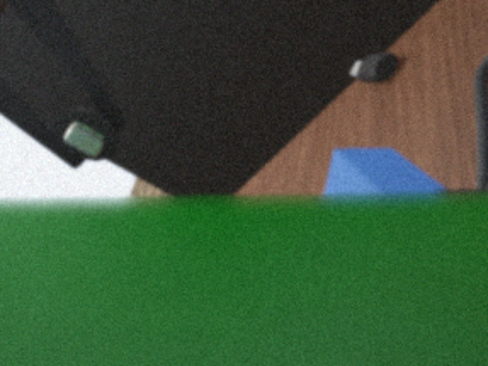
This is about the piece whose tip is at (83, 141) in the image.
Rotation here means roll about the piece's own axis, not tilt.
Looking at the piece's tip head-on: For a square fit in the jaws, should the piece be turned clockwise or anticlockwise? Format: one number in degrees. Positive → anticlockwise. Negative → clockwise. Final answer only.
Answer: -19

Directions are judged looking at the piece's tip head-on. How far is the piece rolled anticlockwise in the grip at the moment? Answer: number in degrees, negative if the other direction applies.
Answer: 19
